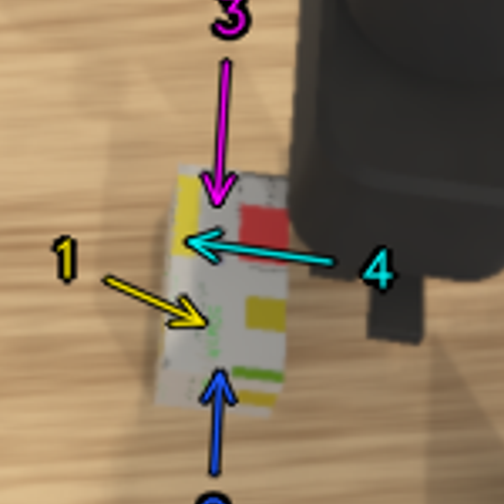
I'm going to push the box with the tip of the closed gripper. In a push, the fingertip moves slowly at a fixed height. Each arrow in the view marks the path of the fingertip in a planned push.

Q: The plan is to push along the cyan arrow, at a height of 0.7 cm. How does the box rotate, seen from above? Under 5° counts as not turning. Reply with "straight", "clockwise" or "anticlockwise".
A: anticlockwise
